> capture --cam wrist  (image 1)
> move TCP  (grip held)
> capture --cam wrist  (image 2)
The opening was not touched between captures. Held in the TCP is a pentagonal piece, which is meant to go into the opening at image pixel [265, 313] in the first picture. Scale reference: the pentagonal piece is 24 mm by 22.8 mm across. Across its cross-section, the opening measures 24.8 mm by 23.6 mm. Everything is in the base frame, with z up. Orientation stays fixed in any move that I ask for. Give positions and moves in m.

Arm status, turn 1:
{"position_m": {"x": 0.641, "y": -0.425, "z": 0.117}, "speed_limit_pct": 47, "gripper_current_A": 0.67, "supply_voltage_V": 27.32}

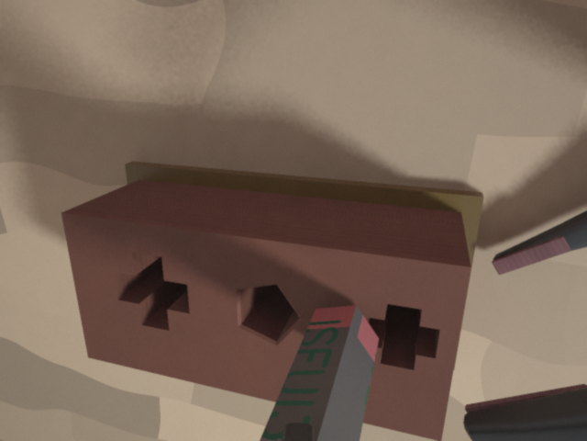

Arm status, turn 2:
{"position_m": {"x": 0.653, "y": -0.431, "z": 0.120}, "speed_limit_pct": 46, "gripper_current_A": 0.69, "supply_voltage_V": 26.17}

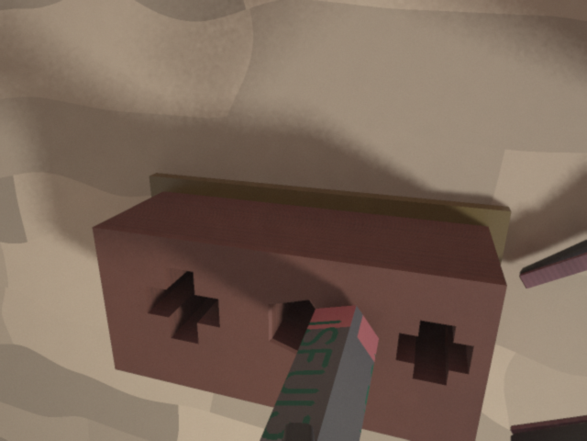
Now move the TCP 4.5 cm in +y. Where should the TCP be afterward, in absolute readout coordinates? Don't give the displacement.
{"x": 0.653, "y": -0.386, "z": 0.120}
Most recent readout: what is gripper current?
0.69 A
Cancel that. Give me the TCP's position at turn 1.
{"x": 0.641, "y": -0.425, "z": 0.117}
